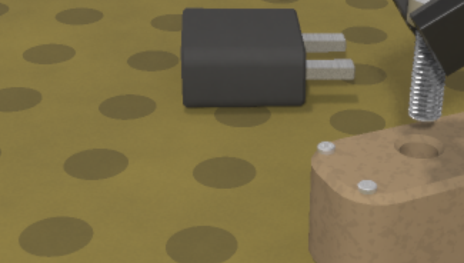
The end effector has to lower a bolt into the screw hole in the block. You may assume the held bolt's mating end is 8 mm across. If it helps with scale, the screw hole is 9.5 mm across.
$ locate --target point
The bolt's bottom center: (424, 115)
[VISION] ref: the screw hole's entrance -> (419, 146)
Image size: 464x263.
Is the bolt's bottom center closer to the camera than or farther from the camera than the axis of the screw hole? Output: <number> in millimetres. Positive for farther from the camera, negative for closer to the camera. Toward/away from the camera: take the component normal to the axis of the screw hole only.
-0.3

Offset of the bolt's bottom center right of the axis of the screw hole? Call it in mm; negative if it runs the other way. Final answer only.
0.5

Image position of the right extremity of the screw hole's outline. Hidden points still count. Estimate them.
(438, 148)

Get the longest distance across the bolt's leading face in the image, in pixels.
32 px

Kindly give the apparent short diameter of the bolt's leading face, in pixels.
14 px

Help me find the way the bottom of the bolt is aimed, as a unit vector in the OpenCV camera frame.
[-0.05, 0.86, 0.51]

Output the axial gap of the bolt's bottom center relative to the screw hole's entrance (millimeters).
8.6 mm

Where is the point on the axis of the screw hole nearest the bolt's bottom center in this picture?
(422, 114)

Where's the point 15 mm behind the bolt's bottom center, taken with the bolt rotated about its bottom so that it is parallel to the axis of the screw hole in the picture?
(430, 56)

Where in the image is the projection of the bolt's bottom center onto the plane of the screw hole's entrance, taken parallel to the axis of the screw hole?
(421, 147)

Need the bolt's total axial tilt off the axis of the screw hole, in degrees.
0°
